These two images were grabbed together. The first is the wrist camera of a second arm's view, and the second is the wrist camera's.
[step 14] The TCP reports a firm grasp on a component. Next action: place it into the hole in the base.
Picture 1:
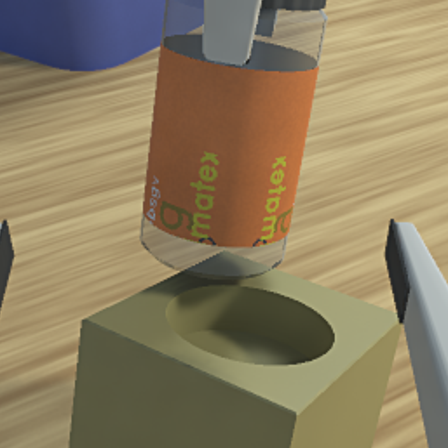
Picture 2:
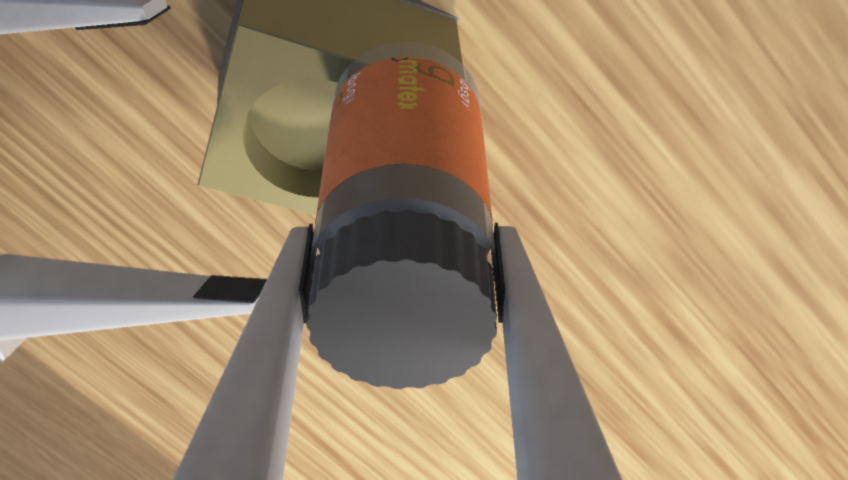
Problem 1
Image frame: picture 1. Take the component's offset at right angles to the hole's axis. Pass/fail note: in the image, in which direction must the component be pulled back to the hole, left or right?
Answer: Right
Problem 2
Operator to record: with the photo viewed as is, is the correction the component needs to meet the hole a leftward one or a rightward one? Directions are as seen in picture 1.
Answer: Rightward
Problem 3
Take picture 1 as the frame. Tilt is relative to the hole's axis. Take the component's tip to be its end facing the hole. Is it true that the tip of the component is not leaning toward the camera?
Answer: Yes
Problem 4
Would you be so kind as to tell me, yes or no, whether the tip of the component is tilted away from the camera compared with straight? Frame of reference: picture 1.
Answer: Yes
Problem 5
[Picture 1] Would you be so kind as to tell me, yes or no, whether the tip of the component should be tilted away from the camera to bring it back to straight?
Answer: No
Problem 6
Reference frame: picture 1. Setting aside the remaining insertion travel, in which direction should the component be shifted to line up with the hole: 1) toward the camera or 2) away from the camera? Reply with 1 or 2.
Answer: 1
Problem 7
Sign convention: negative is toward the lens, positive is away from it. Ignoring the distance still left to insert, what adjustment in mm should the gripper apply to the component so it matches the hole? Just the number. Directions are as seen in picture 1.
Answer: -23.6
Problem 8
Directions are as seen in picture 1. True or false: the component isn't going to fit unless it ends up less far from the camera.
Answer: True
